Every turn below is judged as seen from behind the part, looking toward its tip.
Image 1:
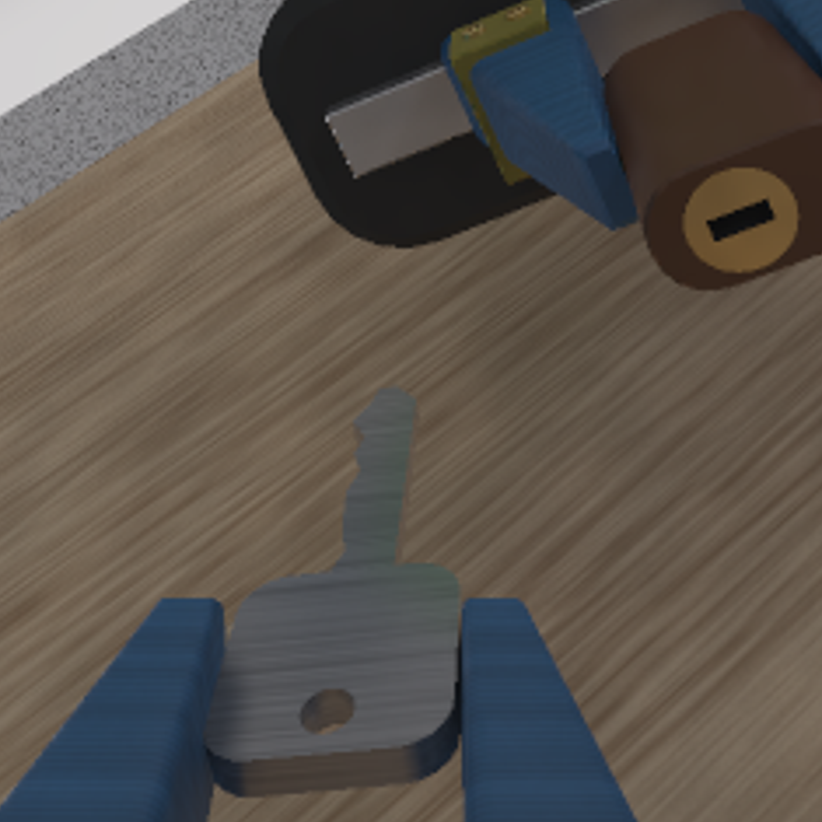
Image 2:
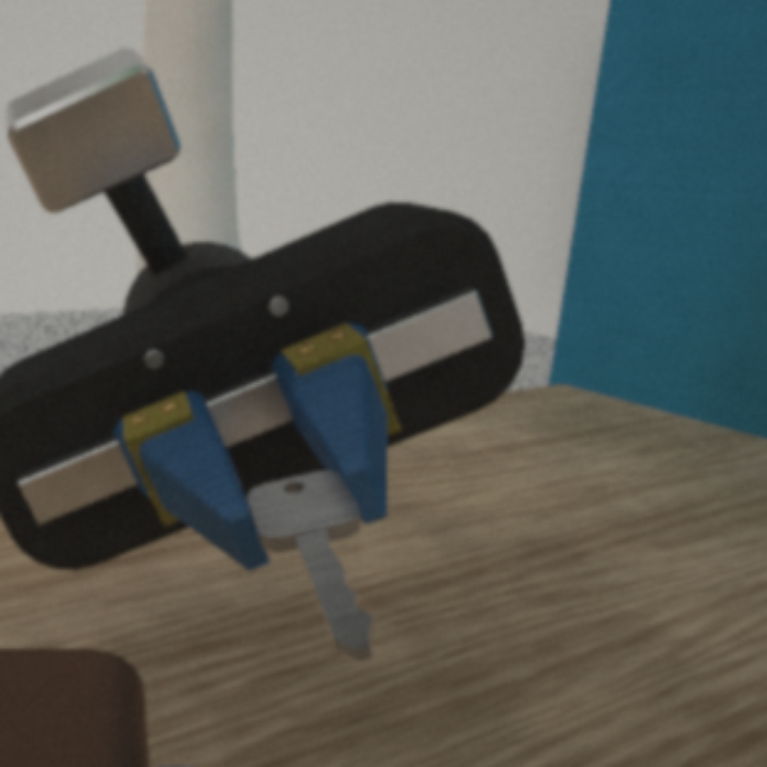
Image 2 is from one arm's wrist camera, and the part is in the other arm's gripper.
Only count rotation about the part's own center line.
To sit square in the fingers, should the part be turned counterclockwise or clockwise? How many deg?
Clockwise, 9°
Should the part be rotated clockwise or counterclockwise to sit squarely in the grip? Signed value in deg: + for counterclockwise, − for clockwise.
-9
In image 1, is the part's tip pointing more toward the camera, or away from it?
Away
